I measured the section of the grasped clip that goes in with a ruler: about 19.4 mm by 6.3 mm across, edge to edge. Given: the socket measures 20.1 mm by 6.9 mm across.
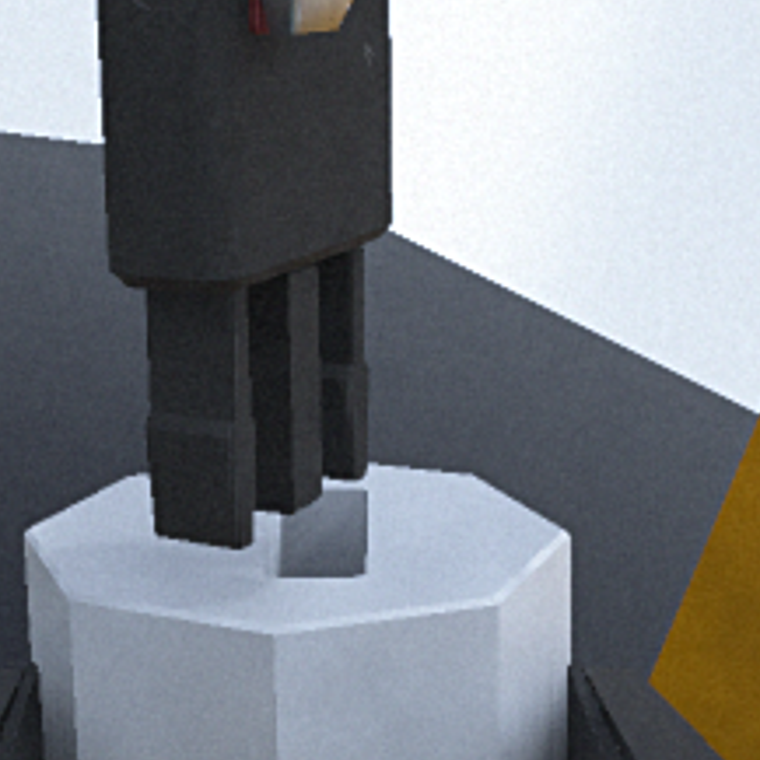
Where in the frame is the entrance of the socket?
(317, 529)

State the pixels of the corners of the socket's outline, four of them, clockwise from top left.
(276, 487), (368, 487), (366, 577), (259, 576)

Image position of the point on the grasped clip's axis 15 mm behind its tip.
(259, 277)

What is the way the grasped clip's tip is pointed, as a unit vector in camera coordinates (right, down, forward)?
[0.05, 0.98, 0.21]

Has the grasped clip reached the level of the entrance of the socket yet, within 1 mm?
no

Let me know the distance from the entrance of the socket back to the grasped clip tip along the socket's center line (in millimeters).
5.0 mm

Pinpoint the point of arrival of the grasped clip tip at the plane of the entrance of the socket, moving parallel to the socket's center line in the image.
(267, 577)

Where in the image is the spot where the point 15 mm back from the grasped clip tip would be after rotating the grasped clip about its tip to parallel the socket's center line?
(258, 277)

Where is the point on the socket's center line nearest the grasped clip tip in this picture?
(316, 460)

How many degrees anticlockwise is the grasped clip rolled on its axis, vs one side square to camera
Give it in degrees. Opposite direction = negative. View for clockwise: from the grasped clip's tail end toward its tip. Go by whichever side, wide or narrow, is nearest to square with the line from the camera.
-29

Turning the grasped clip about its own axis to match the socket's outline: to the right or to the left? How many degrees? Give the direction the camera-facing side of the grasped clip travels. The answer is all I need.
right, 25°

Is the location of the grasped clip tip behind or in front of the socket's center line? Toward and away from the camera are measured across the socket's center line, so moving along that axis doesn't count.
in front

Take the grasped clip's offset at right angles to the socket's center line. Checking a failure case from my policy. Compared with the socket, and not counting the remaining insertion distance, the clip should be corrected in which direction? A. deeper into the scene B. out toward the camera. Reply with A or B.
A
